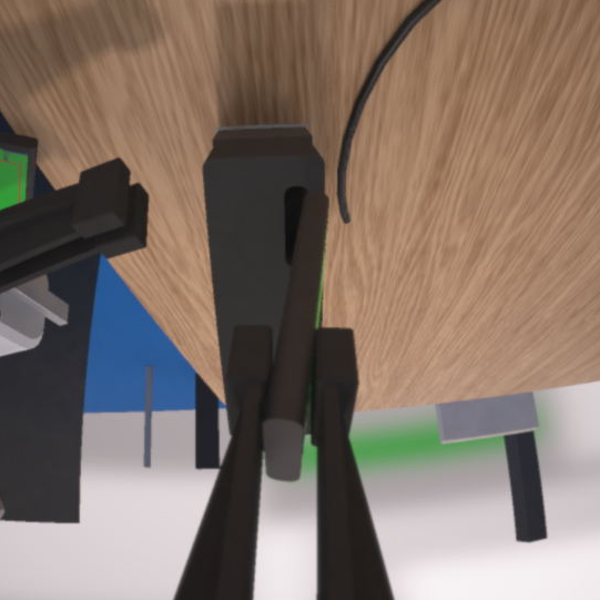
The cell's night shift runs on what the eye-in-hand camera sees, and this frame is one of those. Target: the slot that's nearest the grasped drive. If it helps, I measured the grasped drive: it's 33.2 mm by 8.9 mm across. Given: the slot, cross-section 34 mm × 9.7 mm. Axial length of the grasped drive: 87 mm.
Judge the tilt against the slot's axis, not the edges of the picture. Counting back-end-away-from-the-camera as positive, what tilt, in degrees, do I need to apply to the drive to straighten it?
-14 degrees

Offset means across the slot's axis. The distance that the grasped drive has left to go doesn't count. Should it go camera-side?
No.

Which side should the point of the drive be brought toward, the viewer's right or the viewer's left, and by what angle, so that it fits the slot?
The viewer's left, 15°

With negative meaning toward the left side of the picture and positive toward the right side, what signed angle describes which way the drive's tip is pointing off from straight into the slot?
+15°

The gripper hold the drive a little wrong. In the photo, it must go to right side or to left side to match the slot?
Left side

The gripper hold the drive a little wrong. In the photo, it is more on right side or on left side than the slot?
Right side

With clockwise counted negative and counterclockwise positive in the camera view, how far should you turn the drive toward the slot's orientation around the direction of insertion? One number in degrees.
+2°

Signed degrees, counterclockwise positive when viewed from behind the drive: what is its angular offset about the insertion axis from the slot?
-2
